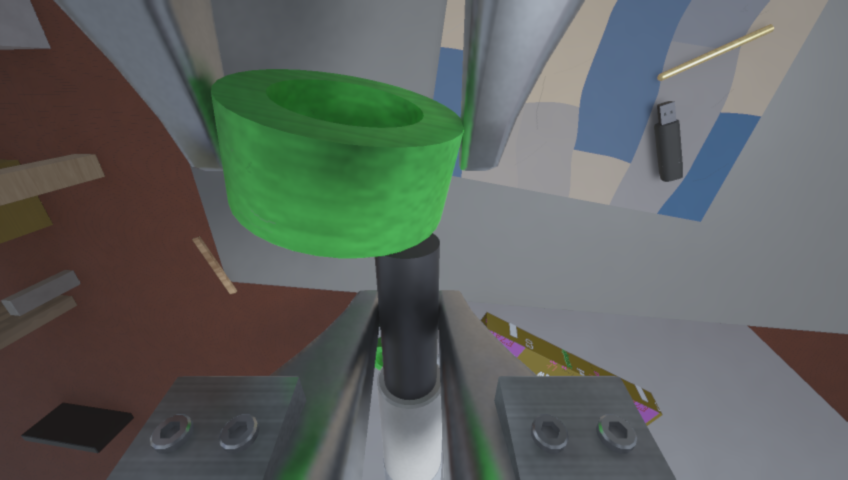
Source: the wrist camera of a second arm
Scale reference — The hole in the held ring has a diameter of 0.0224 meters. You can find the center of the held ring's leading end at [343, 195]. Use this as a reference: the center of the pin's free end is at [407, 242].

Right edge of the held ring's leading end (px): [439, 205]
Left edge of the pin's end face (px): [373, 244]
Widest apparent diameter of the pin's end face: 66 px
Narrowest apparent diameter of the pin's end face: 31 px
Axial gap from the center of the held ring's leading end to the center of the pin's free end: 12.6 mm
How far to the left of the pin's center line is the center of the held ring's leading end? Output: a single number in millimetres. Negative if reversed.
11.4
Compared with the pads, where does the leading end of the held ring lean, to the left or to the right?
Left
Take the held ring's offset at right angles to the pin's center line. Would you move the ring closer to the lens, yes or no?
No
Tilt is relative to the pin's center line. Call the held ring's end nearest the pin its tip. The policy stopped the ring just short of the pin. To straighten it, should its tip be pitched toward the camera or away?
Its tip should be pitched toward the camera.
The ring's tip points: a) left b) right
a
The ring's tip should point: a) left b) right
b
